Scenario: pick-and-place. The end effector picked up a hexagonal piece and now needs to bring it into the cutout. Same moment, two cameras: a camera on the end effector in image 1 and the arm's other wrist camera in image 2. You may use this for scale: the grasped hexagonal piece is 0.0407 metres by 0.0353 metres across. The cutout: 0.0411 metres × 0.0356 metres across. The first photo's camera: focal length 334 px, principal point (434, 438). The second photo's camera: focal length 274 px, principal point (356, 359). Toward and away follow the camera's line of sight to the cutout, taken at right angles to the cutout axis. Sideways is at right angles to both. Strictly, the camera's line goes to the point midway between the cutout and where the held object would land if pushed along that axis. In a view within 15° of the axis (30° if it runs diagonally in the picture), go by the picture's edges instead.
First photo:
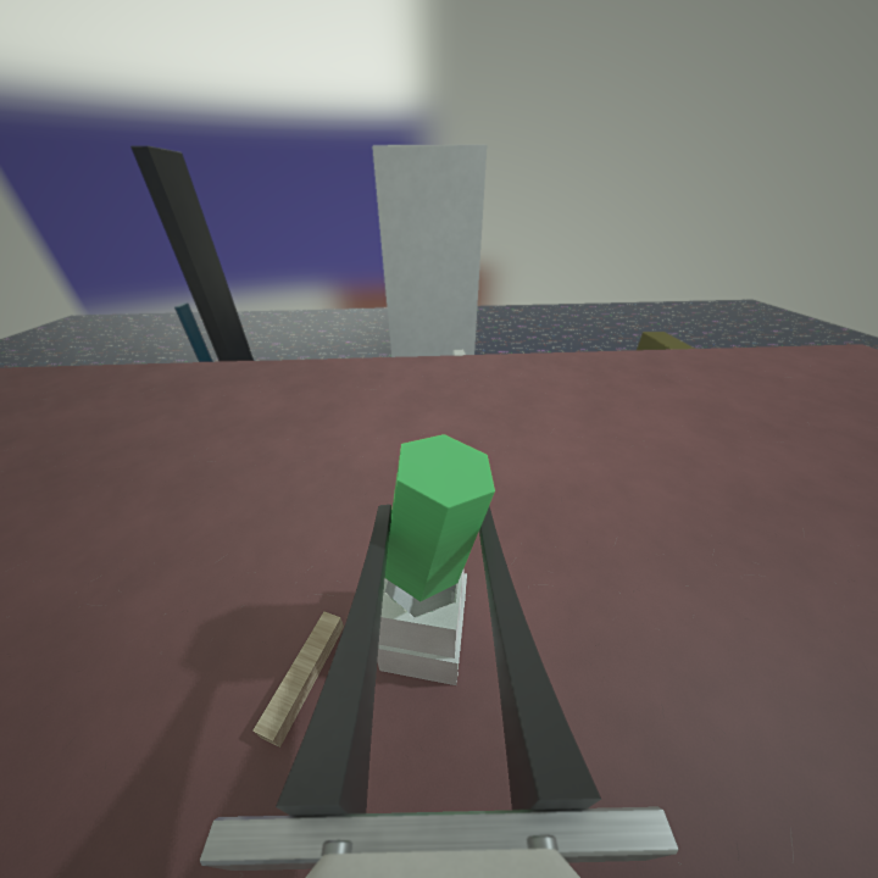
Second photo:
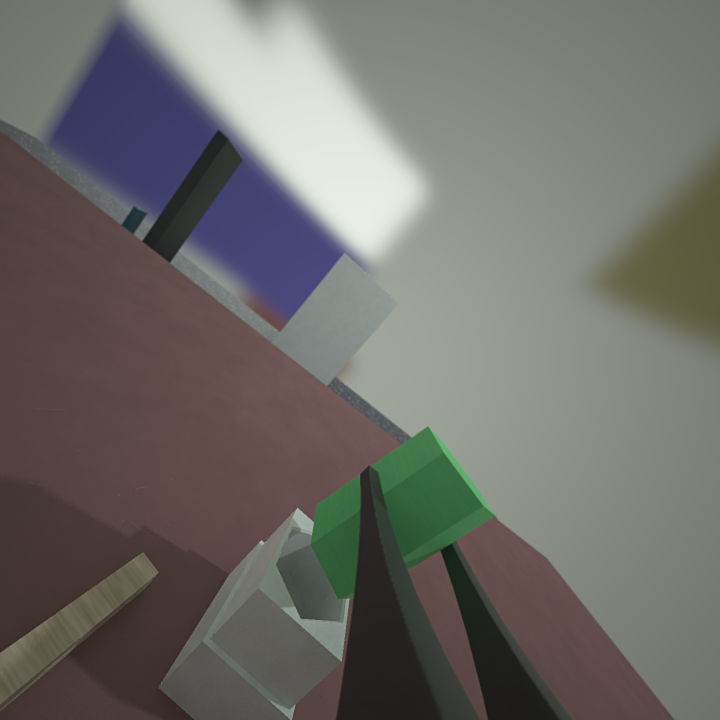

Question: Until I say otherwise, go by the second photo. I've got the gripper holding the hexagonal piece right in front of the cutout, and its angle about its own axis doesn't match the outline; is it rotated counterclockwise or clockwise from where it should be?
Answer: It's rotated 10° counterclockwise from where it should be.
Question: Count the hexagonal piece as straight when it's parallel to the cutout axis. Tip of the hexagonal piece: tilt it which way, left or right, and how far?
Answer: 10° to the right
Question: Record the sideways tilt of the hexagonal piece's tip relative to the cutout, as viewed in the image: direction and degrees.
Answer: Left, 10°
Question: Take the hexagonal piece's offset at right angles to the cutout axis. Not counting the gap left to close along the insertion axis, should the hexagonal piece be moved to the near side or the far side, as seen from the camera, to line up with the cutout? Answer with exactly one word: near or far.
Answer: far
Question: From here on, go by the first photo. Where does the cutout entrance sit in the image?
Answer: (422, 577)
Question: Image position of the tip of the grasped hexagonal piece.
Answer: (421, 560)
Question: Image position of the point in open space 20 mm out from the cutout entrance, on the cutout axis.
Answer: (421, 554)
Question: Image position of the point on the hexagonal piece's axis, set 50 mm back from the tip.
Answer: (439, 490)
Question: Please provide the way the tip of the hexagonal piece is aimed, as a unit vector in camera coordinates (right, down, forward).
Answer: [-0.17, 0.78, 0.60]
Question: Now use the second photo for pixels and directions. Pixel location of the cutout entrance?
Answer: (315, 570)
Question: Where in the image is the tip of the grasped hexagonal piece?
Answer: (340, 548)
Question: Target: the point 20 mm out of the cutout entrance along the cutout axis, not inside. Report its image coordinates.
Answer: (343, 541)
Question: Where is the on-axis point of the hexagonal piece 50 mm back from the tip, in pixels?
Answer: (433, 485)
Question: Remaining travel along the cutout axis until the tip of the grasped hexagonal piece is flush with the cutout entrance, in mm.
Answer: 17.5 mm
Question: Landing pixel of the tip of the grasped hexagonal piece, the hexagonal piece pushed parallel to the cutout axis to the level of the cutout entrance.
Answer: (314, 574)
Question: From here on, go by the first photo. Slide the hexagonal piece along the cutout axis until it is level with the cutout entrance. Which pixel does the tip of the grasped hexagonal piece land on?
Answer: (422, 580)
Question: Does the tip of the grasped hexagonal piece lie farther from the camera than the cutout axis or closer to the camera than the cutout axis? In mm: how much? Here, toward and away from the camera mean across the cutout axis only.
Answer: Closer, 1.9 mm
